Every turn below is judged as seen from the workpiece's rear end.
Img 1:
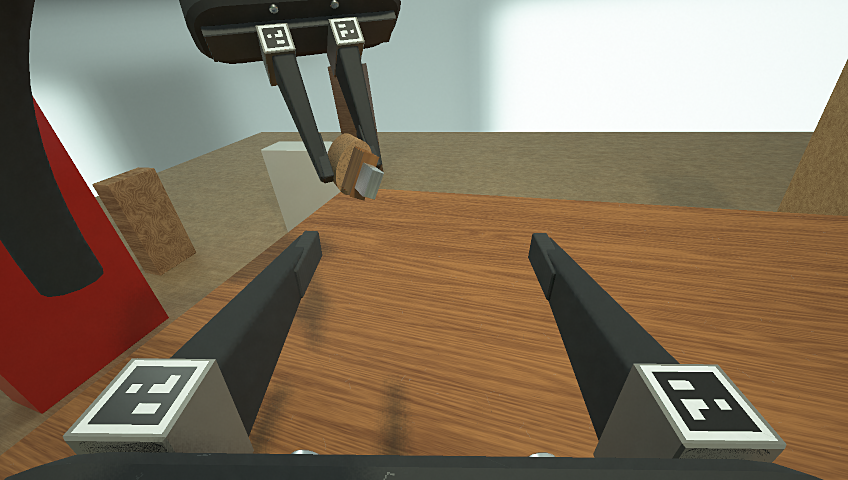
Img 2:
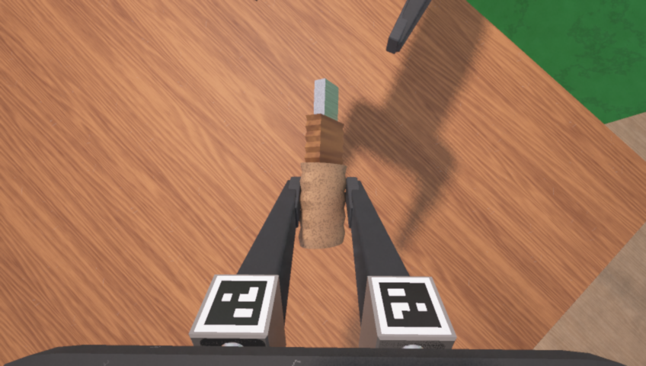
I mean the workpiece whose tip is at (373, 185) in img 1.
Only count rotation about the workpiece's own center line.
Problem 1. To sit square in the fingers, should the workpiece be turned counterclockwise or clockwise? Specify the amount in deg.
clockwise, 30.6°
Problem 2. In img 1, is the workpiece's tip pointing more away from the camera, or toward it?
toward
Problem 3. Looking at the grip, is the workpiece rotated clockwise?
no
